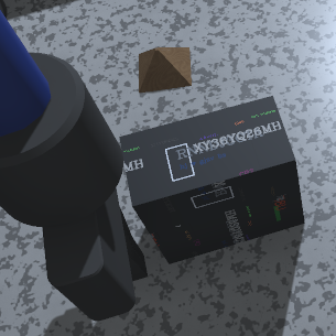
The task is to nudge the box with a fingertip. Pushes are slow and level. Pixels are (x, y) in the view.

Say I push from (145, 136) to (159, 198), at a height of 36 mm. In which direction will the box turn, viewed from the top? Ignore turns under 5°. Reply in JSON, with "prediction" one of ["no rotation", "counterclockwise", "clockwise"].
{"prediction": "counterclockwise"}
